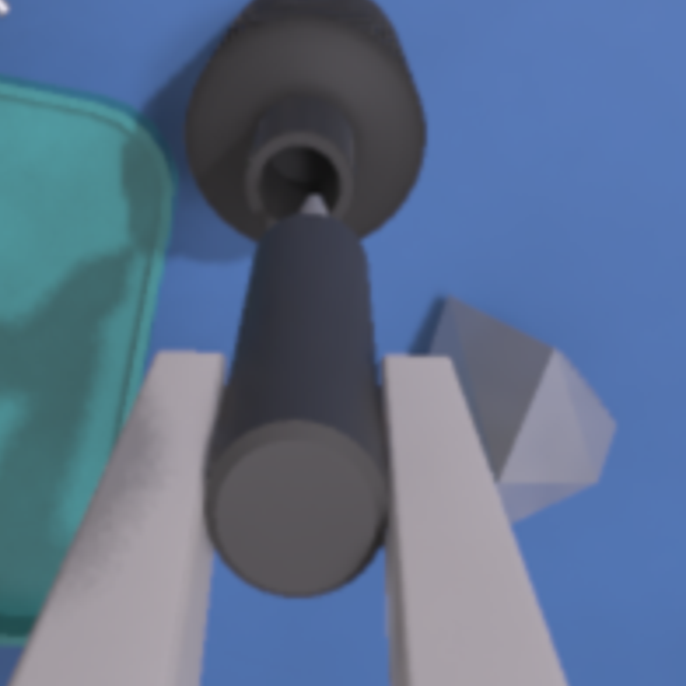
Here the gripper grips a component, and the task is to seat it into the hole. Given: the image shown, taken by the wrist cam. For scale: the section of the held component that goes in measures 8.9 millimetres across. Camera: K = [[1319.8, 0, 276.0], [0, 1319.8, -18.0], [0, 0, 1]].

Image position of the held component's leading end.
(314, 201)

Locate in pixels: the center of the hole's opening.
(299, 186)

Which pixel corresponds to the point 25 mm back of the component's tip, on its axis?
(311, 255)

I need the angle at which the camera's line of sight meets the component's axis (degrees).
15

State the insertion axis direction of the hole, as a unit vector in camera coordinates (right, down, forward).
[0.04, -0.09, 0.99]

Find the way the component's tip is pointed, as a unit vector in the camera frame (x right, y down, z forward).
[0.04, -0.09, 0.99]

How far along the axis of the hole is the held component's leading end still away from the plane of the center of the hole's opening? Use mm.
Unclear from nearly end-on: about 11 to 33 mm. A look from the side would help.

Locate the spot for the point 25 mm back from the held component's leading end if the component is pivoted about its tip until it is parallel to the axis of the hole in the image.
(311, 255)

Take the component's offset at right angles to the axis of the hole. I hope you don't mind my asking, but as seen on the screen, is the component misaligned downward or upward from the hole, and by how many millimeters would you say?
Upward, 3.9 mm

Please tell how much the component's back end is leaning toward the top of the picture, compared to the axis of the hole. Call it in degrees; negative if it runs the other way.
0
